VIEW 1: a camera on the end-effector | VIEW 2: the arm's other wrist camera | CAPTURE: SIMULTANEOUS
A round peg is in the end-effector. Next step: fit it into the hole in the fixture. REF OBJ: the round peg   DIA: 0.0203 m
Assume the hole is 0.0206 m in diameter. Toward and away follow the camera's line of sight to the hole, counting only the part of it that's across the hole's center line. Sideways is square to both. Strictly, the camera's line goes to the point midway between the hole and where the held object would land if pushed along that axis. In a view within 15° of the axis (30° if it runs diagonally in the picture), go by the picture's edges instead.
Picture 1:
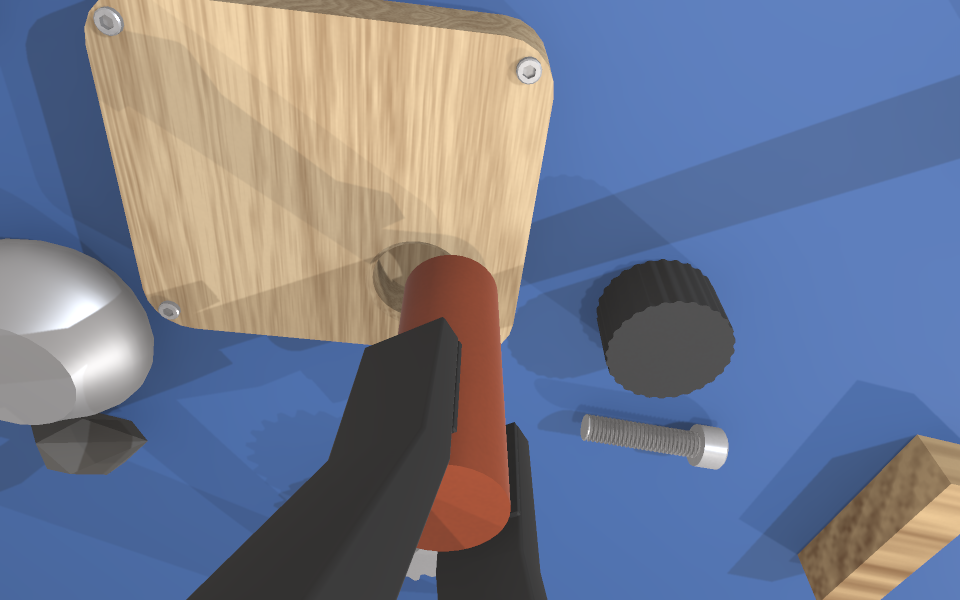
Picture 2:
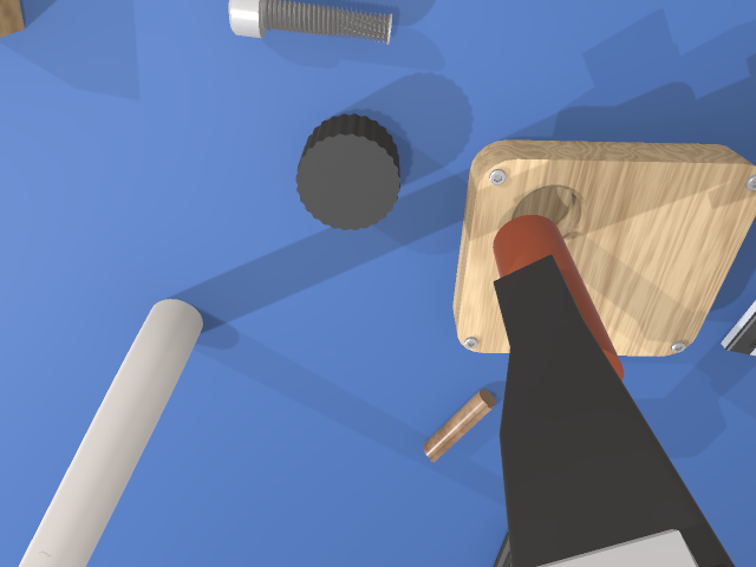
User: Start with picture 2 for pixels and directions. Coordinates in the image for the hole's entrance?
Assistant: (549, 219)

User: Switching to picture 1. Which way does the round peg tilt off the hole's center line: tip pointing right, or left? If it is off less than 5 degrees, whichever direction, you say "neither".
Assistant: neither

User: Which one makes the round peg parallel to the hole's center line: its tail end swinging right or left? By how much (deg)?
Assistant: left, 1 degree

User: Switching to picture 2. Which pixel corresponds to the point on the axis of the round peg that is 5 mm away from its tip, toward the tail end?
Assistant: (529, 253)

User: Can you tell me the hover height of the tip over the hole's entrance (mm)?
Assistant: 8.4 mm

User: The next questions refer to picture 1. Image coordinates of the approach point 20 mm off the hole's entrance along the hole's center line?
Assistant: (407, 340)

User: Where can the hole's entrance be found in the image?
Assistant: (416, 284)

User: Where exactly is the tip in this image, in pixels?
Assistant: (450, 294)

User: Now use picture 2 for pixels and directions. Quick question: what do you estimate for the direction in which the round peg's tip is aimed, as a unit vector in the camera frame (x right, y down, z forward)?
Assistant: [0.04, -0.59, 0.80]

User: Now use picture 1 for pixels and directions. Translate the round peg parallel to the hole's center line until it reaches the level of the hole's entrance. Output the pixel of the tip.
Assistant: (452, 273)

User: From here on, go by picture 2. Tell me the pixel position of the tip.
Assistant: (526, 244)

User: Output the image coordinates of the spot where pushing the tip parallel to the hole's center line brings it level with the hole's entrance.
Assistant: (520, 230)

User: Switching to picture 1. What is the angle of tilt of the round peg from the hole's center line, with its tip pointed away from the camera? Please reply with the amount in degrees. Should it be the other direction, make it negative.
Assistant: 1

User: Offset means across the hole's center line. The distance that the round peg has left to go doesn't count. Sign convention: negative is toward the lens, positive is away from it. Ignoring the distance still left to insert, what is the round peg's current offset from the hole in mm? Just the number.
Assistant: -4.5

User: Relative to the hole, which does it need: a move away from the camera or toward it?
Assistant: away

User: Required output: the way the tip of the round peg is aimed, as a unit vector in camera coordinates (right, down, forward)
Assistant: [-0.01, -0.58, 0.82]

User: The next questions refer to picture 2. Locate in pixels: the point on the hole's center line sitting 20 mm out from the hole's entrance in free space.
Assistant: (567, 253)

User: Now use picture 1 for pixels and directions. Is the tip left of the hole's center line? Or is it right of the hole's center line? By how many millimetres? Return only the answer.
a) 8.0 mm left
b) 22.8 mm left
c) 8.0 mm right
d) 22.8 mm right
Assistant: c

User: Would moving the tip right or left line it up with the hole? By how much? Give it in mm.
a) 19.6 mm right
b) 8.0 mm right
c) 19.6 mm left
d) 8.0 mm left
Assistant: d
